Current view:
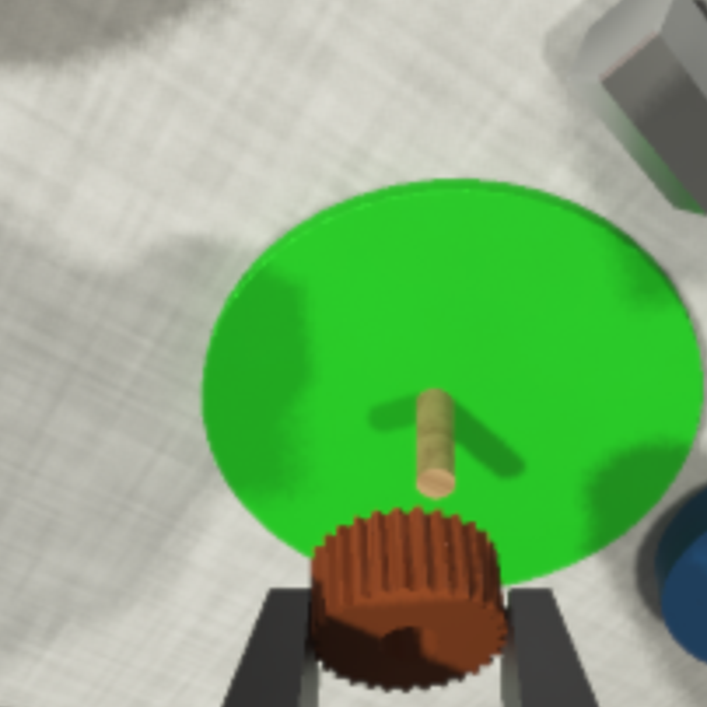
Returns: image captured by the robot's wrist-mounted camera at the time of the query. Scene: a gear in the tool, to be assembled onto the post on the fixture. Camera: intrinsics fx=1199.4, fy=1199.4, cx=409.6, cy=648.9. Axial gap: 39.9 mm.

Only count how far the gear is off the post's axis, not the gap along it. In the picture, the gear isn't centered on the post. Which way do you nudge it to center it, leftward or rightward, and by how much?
Rightward, 4 mm

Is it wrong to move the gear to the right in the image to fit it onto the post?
No

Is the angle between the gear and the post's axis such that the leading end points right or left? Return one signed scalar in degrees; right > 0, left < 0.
-4

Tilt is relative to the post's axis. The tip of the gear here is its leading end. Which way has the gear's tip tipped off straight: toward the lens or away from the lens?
Toward the lens, by 8°.

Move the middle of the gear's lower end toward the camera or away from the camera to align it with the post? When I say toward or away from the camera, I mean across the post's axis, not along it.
Away

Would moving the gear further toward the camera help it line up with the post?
No

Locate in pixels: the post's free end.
[436, 483]

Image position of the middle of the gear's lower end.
[404, 566]

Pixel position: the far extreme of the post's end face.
[435, 498]

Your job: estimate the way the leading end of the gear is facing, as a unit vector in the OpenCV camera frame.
[-0.06, -0.85, 0.53]

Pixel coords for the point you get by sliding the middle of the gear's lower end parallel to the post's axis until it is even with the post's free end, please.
[406, 345]

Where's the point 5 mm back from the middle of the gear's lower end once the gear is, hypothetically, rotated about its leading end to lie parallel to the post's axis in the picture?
[403, 600]

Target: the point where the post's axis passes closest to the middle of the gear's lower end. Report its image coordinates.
[439, 700]
